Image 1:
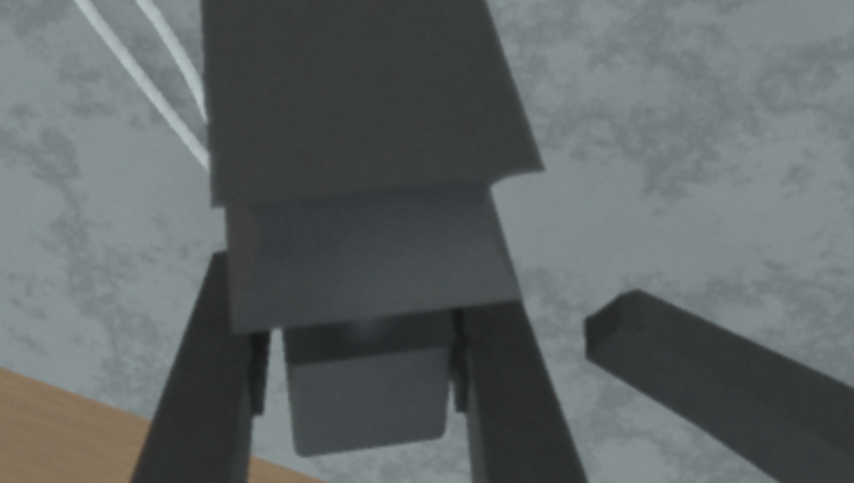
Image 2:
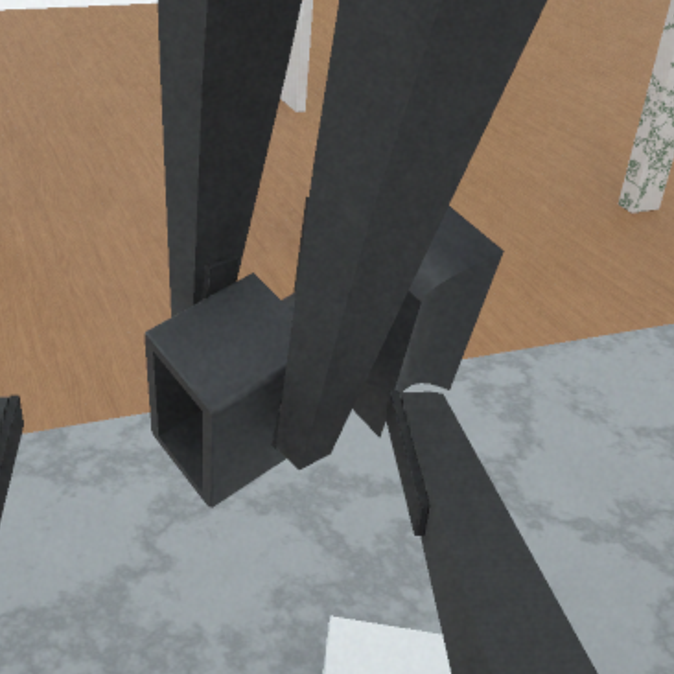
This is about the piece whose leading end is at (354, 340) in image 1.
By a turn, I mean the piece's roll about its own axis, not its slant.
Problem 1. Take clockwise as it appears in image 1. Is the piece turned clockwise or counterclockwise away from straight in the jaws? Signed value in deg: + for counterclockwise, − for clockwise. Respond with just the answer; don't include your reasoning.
8
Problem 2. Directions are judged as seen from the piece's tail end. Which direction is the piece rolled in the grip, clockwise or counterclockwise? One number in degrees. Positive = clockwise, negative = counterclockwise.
-8
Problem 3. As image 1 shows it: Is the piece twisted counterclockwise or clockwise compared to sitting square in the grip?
Counterclockwise
